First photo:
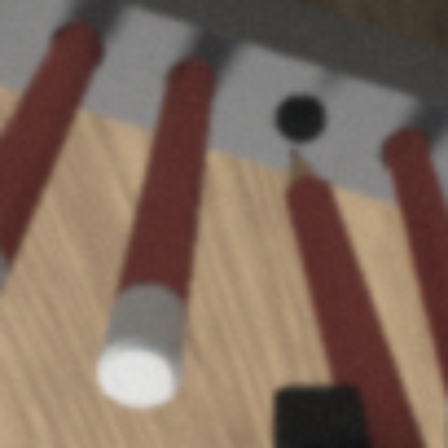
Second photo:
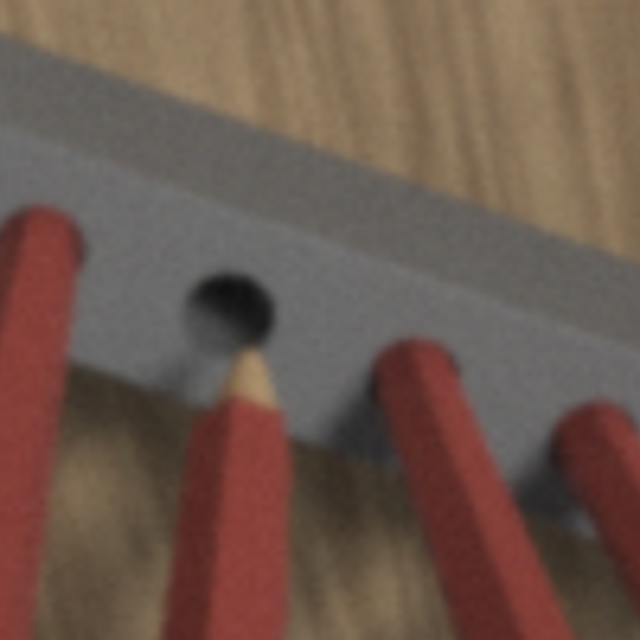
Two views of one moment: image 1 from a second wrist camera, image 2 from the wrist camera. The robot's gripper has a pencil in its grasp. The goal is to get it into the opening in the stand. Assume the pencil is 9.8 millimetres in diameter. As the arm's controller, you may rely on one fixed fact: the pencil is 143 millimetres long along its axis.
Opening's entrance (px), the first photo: [300, 119]
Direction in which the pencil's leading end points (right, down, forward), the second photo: [0.09, -0.30, 0.95]
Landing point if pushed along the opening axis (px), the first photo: [292, 128]
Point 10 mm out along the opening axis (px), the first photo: [302, 137]
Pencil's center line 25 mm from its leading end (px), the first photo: [310, 203]
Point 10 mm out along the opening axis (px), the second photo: [233, 351]

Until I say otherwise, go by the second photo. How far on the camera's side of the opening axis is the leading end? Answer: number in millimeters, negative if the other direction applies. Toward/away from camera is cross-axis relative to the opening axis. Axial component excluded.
1.6

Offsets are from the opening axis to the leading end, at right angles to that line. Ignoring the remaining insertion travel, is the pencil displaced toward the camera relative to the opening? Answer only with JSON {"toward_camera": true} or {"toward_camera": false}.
{"toward_camera": true}
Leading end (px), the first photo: [293, 150]
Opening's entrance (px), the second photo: [228, 316]
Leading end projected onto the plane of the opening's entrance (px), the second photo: [244, 300]

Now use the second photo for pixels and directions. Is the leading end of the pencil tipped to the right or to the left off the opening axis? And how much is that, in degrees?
5 degrees right

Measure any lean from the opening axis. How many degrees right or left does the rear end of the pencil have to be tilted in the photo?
5° right.
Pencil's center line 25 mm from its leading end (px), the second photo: [240, 450]
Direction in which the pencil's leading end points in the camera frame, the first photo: [-0.12, -0.49, 0.86]
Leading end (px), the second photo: [250, 340]
